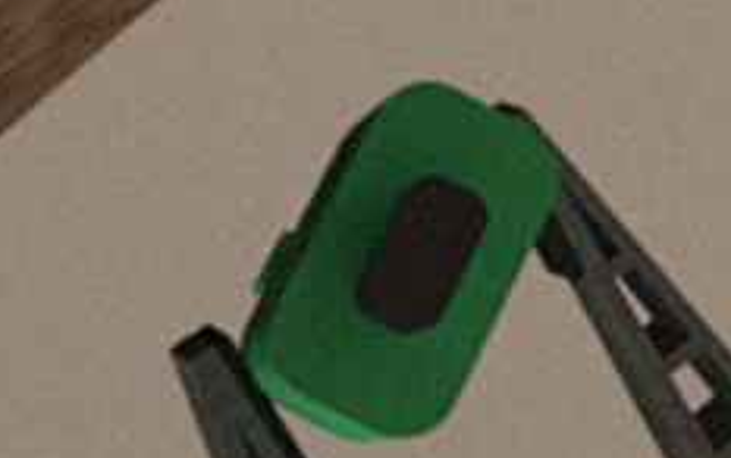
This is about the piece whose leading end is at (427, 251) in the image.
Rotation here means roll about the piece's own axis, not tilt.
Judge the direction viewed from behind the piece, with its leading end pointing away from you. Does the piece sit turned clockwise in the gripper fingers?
Yes

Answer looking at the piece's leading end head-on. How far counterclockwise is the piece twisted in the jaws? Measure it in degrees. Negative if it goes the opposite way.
26

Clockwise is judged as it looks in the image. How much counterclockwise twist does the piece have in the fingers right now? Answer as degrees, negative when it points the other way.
26

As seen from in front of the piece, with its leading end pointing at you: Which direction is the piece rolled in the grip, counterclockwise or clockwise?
Counterclockwise
